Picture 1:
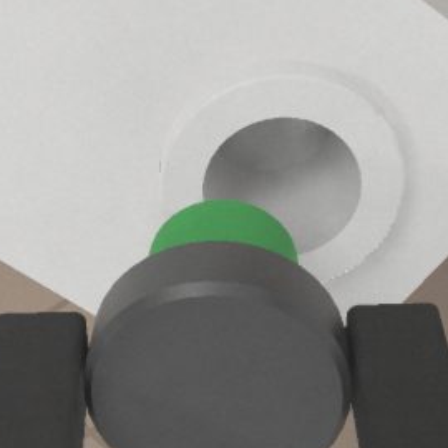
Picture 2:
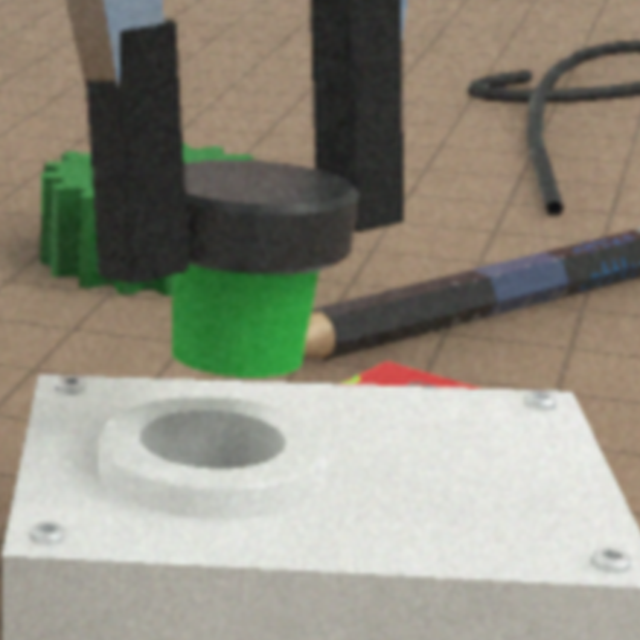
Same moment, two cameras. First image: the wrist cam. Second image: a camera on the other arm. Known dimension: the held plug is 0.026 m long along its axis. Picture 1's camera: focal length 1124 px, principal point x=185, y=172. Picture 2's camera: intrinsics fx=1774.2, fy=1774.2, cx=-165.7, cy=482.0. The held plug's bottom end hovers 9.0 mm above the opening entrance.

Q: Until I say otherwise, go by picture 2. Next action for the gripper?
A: Swing the held plug's tail end 2° left and 3° towards the camera, pivoting on its leading end. Shift the held plug 2.6 mm left and 9.2 mm towards the camera. Then slide it straight in.
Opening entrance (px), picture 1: x=281, y=189
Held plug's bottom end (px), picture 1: x=223, y=264
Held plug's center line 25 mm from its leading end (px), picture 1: x=216, y=395
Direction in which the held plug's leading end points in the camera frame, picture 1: [0.06, -0.48, 0.88]
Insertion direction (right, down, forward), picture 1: [-0.01, -0.46, 0.89]
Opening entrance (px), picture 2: x=212, y=438
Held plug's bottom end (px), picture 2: x=236, y=356
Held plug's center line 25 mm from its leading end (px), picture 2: x=254, y=185
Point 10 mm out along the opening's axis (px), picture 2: x=216, y=373
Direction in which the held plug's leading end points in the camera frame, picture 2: [-0.01, 0.92, 0.39]
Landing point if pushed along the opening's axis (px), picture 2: x=232, y=413
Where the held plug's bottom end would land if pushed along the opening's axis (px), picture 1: x=220, y=227
